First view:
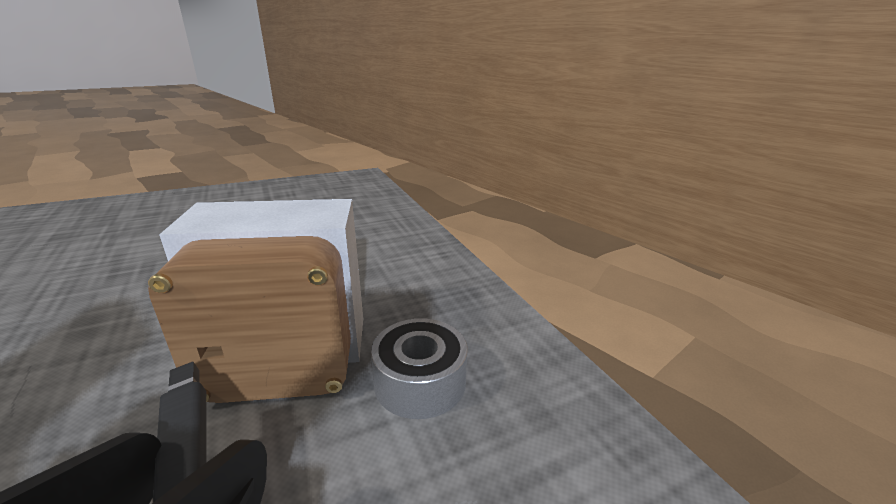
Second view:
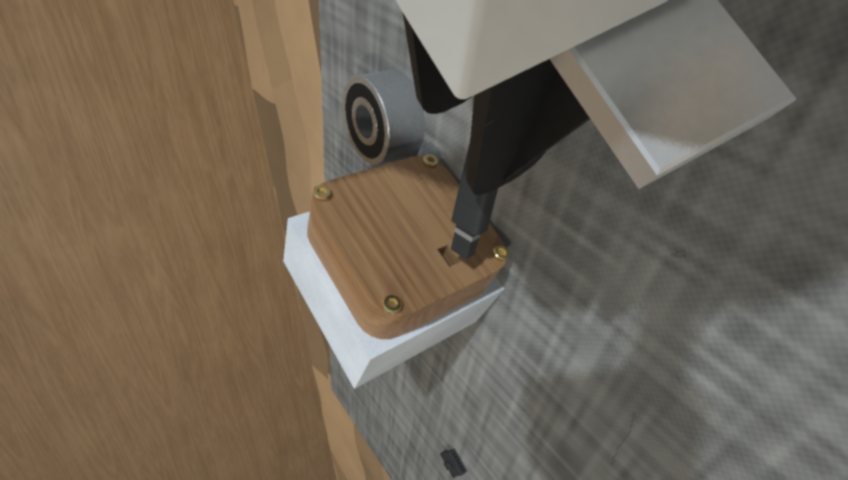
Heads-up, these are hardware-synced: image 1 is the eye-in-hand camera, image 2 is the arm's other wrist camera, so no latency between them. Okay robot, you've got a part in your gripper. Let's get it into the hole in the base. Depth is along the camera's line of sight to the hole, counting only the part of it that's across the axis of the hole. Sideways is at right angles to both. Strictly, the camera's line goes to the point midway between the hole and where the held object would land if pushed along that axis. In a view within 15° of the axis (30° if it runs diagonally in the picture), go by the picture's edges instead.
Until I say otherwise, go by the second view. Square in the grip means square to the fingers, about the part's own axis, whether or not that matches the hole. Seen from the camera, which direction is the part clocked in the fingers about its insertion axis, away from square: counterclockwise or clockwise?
counterclockwise
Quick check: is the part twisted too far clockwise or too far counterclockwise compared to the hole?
counterclockwise
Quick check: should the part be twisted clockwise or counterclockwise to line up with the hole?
clockwise
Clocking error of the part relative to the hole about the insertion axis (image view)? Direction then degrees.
CCW 8.7 deg
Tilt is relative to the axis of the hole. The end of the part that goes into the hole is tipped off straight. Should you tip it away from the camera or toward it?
away
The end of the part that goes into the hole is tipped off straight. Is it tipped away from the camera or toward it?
toward
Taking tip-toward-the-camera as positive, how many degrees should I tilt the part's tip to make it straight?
-13.8 degrees
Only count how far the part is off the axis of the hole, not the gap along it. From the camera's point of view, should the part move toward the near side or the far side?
Toward the far side.
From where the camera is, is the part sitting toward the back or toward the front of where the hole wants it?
front
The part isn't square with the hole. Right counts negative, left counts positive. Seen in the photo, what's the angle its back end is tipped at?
15.2°
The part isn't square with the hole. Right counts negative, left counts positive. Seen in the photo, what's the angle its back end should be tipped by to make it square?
-15.2°
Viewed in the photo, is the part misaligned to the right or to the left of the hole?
Right
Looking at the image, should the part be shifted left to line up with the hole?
Yes
